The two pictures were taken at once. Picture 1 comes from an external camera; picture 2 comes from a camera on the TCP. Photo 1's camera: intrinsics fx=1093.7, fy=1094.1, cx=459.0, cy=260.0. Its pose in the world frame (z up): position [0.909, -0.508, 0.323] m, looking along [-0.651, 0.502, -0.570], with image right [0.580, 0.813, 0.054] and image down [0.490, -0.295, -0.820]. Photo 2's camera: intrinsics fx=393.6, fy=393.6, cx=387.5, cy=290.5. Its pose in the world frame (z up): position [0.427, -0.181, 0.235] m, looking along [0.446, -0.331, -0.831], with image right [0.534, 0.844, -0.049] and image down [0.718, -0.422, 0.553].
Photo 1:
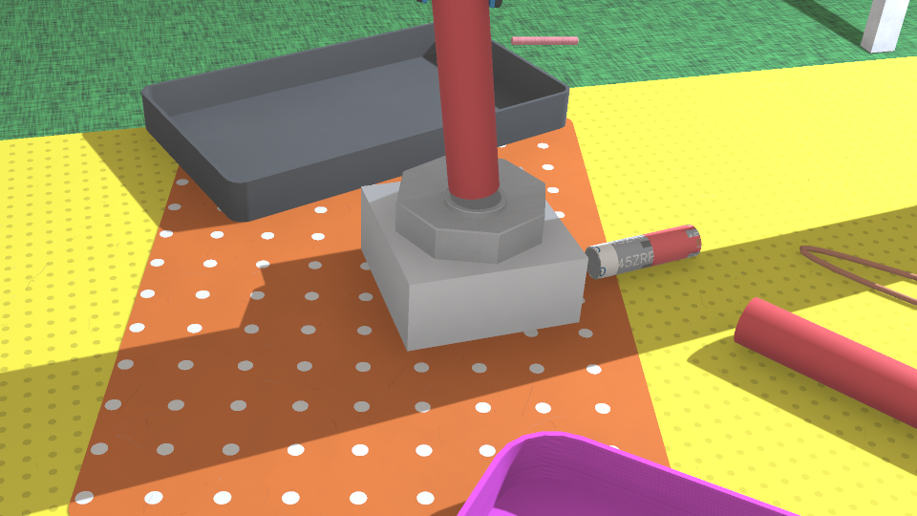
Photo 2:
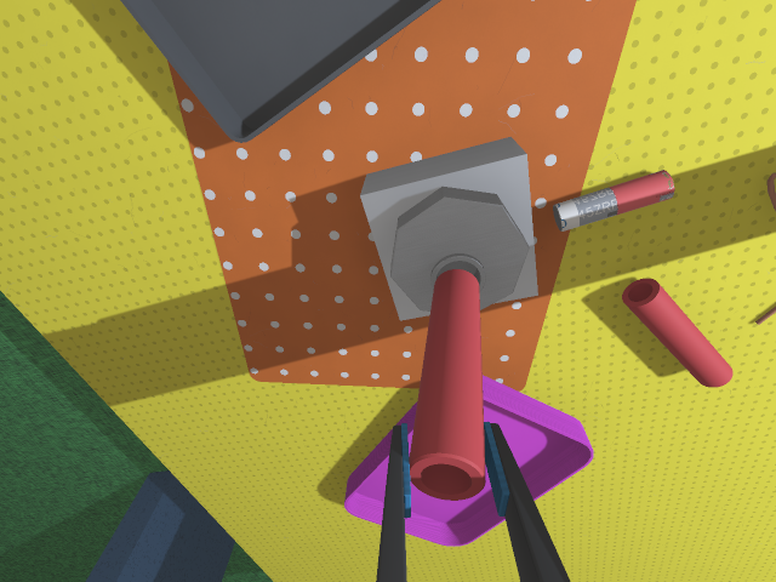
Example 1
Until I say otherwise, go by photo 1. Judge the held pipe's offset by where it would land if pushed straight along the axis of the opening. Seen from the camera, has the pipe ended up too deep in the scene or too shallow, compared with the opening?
Too shallow
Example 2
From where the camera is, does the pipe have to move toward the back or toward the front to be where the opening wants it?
back
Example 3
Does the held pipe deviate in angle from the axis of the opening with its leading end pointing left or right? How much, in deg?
Right, 7°
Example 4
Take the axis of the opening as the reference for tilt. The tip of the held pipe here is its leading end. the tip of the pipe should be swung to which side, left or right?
left
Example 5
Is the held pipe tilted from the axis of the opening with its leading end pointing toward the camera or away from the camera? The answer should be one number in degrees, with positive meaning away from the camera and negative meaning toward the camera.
0
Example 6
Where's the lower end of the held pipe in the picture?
(473, 185)
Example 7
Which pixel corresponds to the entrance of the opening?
(475, 195)
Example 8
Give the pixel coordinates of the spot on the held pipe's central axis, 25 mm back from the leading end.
(470, 141)
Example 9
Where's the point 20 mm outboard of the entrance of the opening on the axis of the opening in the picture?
(478, 160)
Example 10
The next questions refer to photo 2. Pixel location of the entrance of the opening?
(458, 280)
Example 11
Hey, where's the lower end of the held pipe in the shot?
(456, 288)
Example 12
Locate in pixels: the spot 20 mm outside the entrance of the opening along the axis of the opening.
(461, 300)
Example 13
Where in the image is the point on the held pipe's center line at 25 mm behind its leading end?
(455, 314)
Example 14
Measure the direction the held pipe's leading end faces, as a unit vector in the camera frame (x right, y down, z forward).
[0.17, -0.54, 0.82]
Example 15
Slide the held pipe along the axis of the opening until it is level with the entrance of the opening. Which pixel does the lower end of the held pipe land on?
(455, 282)
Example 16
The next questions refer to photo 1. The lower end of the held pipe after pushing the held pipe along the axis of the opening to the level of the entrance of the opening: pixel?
(473, 197)
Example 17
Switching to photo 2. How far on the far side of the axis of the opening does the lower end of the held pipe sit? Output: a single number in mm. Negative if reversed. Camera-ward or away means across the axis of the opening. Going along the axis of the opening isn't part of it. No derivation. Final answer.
1.0
